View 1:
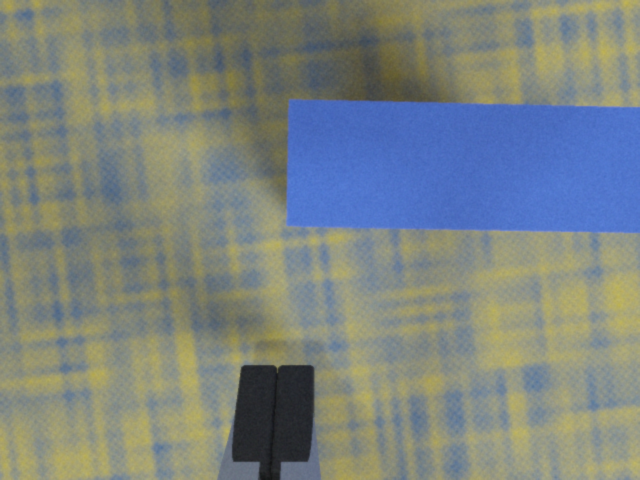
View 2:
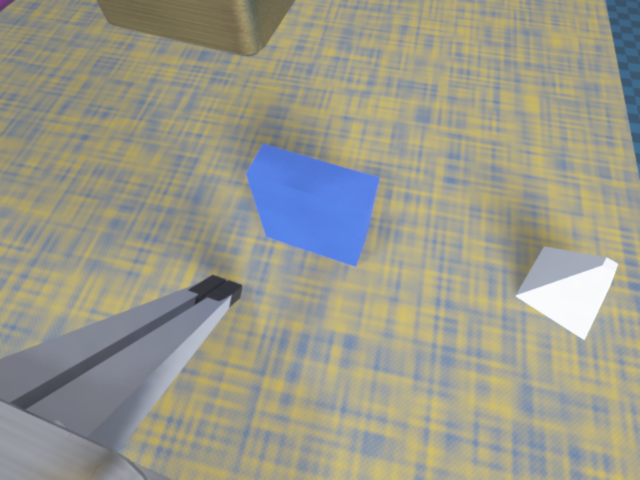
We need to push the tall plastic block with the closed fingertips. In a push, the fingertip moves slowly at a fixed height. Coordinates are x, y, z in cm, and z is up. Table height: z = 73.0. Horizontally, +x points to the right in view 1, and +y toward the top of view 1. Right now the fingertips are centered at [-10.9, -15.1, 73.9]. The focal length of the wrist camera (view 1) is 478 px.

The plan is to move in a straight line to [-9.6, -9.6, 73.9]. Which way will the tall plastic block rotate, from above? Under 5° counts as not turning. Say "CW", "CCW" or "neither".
CW

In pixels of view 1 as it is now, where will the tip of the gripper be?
[328, 163]

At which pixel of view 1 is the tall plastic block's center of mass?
[430, 185]

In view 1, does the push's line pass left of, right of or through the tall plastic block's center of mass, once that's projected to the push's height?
Left of it
